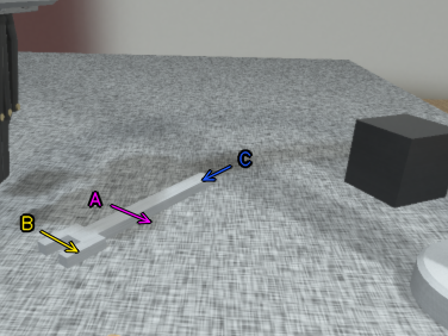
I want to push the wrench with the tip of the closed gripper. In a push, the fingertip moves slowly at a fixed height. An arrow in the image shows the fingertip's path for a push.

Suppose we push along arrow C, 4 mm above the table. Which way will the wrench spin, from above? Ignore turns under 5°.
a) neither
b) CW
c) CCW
a
